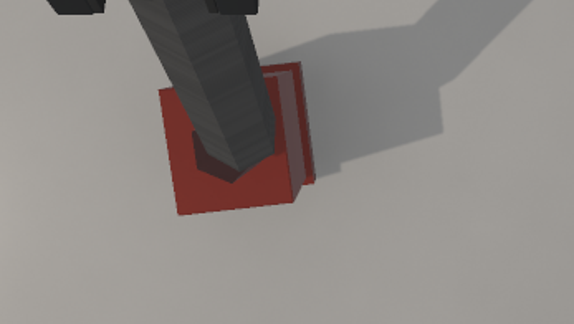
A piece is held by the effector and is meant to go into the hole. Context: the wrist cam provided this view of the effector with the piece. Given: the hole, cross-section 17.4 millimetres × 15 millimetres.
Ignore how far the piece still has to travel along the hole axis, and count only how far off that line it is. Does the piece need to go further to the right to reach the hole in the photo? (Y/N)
N

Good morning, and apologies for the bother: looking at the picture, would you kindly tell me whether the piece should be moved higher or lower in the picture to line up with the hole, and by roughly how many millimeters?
Lower, by 2.5 mm

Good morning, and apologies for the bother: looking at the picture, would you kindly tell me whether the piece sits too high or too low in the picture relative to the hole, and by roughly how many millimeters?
Too high, by 2.5 mm

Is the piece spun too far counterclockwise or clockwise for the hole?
Clockwise

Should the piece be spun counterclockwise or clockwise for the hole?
Counterclockwise

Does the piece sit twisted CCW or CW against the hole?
It sits twisted 7° CW.

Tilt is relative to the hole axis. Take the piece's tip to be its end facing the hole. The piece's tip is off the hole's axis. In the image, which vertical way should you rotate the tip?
Up

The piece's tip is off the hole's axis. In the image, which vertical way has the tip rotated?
Down
